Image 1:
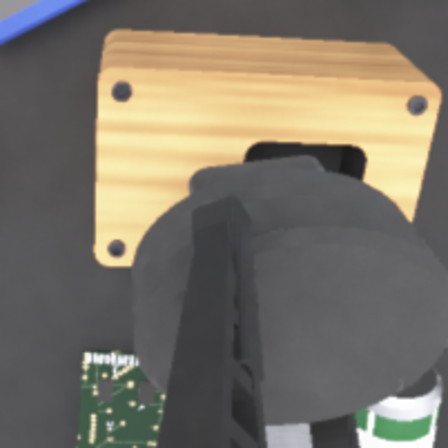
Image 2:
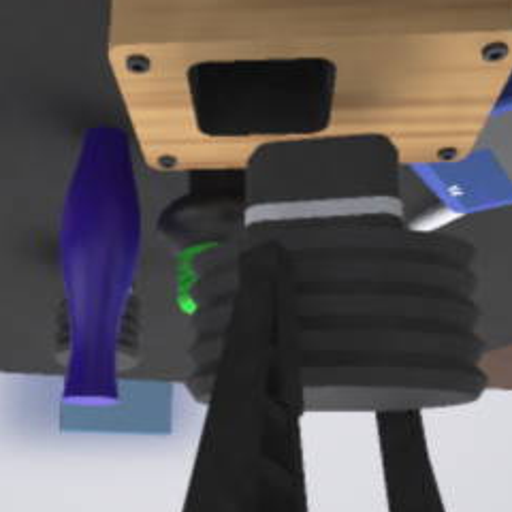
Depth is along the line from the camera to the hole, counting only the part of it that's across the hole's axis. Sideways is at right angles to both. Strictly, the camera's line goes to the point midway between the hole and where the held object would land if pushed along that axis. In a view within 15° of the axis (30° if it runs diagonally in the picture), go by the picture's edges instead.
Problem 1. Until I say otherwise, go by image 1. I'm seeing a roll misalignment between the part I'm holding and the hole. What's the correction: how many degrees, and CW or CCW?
9° CW
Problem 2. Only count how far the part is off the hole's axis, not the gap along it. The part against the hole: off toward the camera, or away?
toward the camera
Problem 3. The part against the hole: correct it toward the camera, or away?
away
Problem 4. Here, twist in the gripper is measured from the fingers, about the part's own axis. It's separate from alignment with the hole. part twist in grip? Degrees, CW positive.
+24°
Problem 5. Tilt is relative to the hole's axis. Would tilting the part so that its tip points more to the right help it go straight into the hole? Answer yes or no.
yes
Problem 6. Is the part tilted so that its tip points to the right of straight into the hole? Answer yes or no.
no
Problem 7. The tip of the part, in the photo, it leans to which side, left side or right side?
left
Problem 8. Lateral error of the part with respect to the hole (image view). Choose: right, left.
Left
